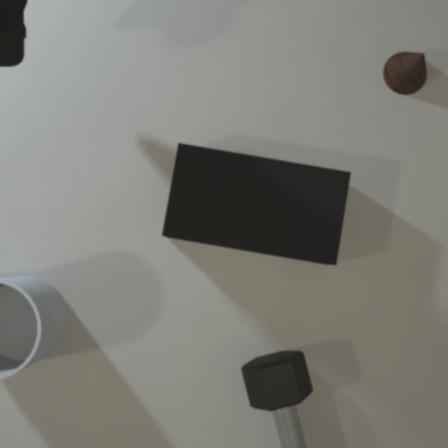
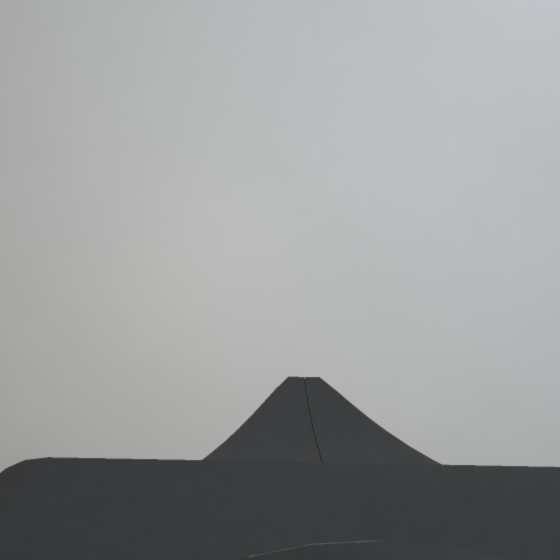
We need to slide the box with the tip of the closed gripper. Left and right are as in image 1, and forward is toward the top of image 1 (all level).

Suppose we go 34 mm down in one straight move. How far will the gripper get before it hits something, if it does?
All the way
